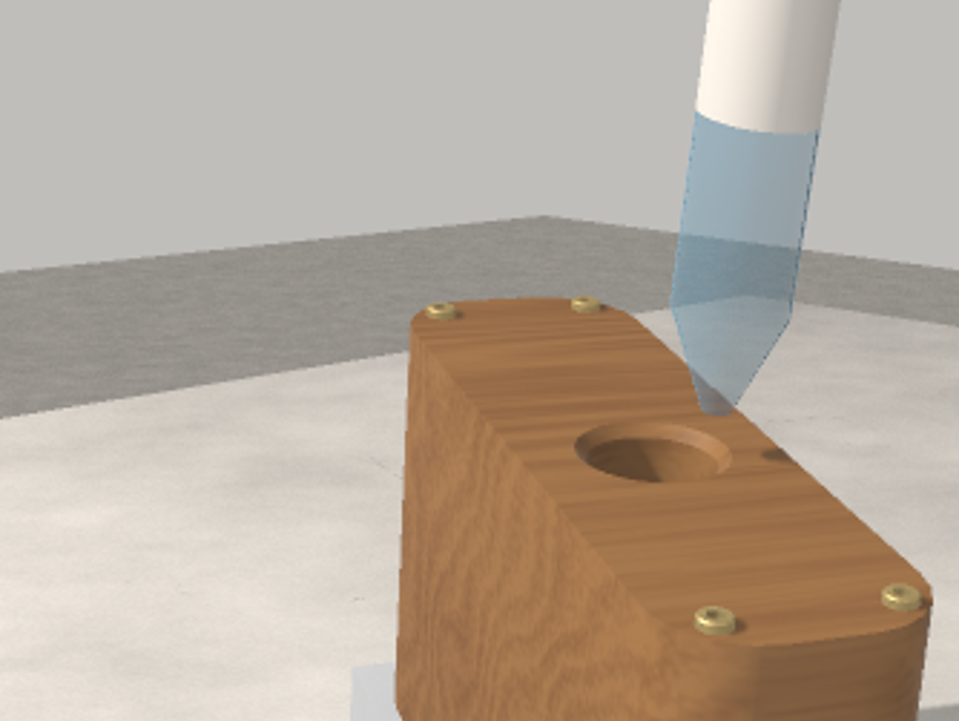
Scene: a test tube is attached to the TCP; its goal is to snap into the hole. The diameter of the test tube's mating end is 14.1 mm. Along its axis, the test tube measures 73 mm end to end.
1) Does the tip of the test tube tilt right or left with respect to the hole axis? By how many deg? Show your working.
Tip at (715, 410)
30 mm back along its center line: (751, 165)
If it were straight, that would be at (739, 162)
The difference has a component of 12.1 px right
At about 8.89 px/mm, that's 12.1 / 8.89 = 1.4 mm
Its back end leans asin(1.4 / 30) = 3° that way, so its tip points left
Answer: Left, 3 deg

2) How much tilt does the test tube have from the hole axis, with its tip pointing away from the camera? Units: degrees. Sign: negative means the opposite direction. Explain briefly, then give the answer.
If it were straight, the test tube would be seen about 69° from end-on
It's seen about 68° from end-on
Its back end leans 69 - 68 = 1° toward the camera, so its tip points away from the camera
Answer: 1

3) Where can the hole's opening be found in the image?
(653, 451)

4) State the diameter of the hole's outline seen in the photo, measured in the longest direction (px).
133 px

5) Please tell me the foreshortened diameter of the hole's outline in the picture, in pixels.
50 px

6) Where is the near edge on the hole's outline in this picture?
(650, 477)

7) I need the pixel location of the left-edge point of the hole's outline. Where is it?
(587, 445)

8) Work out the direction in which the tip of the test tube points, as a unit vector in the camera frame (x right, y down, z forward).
[-0.15, 0.93, 0.34]

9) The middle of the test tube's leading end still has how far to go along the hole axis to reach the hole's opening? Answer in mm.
6.0 mm

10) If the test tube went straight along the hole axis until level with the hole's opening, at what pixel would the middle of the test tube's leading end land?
(711, 457)
